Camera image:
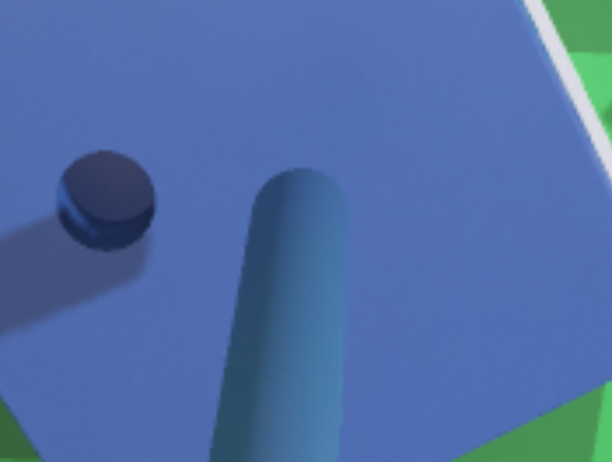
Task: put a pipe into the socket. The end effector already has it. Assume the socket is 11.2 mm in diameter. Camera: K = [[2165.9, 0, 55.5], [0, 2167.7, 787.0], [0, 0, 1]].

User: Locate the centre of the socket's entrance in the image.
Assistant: (105, 201)
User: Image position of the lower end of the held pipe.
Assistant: (300, 217)
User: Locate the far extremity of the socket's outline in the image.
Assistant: (98, 250)
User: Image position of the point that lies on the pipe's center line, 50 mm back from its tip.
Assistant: (278, 414)
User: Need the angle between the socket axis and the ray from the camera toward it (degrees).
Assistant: 17°
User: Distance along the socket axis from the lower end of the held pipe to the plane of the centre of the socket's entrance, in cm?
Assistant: 1.9 cm
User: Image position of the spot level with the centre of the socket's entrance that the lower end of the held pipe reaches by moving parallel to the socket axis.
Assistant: (302, 164)
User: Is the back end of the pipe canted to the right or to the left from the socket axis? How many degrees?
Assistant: left, 1°
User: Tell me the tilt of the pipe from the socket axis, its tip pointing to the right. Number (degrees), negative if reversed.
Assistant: 1
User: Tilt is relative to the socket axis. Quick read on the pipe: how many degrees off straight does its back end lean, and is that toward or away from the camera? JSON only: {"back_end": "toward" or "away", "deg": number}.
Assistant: {"back_end": "away", "deg": 2}
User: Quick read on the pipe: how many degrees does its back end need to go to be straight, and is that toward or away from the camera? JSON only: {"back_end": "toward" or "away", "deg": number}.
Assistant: {"back_end": "toward", "deg": 2}
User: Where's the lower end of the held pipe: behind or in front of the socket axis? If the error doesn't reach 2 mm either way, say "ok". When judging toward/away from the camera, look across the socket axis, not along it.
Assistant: in front
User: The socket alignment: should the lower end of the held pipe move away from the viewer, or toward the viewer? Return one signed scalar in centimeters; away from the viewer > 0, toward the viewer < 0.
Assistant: 0.7
